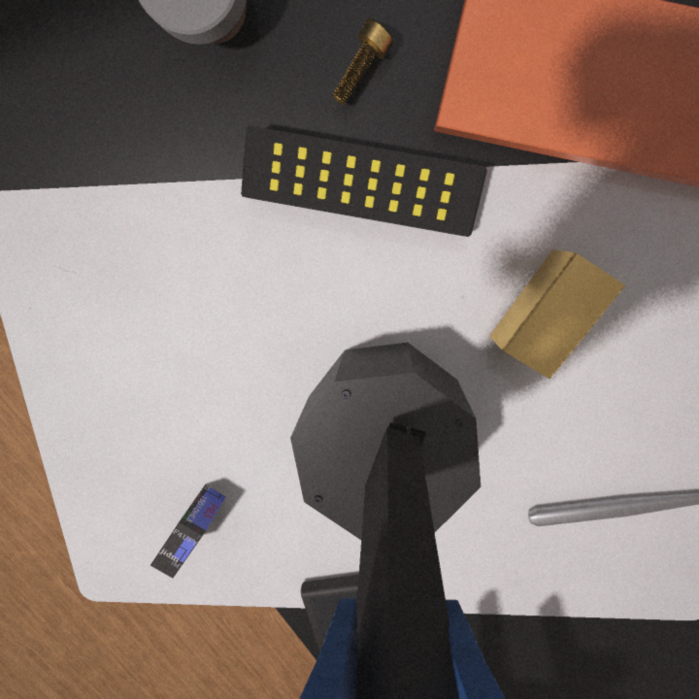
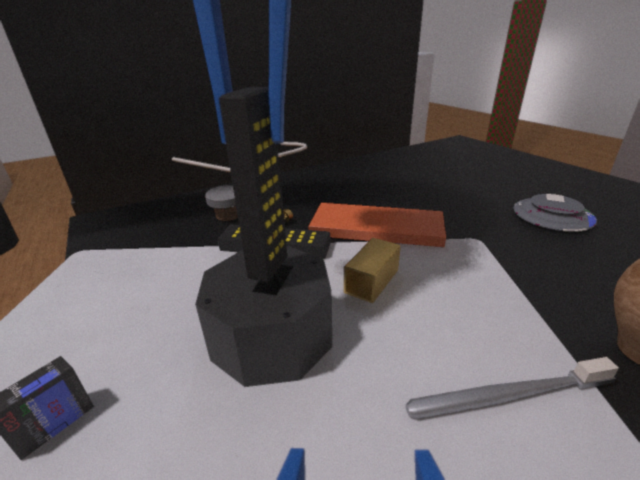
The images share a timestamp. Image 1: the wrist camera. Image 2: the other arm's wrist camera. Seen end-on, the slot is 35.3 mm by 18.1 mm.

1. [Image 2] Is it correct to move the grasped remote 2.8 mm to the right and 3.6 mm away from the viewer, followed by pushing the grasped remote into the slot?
No. That move goes the wrong way. Twist the grasped remote 3.3° anticlockwise, as seen from its back end. Move the grasped remote 2.8 mm to the right and 3.6 mm toward the viewer. Then push it straight in.

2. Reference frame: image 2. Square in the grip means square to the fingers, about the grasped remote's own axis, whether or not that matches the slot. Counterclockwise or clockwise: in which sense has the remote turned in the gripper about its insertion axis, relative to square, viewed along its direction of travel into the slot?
Clockwise

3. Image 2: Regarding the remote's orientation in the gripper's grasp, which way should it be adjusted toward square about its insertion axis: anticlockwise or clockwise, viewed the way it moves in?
Anticlockwise

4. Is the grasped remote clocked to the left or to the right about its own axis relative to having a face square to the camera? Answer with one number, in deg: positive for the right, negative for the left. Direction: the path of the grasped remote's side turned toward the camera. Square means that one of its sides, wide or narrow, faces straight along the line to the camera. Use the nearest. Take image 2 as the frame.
-29.8

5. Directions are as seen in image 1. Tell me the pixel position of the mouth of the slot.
(398, 458)

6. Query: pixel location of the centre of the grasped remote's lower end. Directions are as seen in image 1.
(391, 459)

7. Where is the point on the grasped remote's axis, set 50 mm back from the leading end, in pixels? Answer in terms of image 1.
(393, 533)

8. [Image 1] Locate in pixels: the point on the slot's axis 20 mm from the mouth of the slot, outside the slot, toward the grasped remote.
(399, 482)

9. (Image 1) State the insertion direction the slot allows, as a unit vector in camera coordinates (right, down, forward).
[0.07, -0.29, 0.95]

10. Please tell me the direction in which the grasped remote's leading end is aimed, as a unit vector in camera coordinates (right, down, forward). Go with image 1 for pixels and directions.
[0.07, -0.29, 0.95]

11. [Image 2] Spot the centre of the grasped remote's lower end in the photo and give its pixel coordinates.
(268, 268)

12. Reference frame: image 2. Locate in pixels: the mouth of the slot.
(273, 278)

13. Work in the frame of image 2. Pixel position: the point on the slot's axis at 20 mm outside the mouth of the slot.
(270, 254)

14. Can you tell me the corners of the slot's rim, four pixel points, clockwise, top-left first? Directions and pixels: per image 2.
(271, 263), (293, 266), (276, 295), (251, 291)

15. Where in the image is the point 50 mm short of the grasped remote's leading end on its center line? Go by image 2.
(260, 204)

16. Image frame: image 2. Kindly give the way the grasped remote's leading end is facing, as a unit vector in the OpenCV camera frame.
[0.03, 0.86, 0.51]

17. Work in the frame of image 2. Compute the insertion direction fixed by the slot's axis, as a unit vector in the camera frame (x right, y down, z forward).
[0.03, 0.86, 0.51]

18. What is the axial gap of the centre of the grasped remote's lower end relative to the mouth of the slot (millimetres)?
6.5 mm

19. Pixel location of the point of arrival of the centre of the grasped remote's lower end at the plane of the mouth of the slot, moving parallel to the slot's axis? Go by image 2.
(269, 276)

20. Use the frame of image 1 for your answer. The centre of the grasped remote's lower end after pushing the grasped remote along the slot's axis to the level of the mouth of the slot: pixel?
(391, 452)
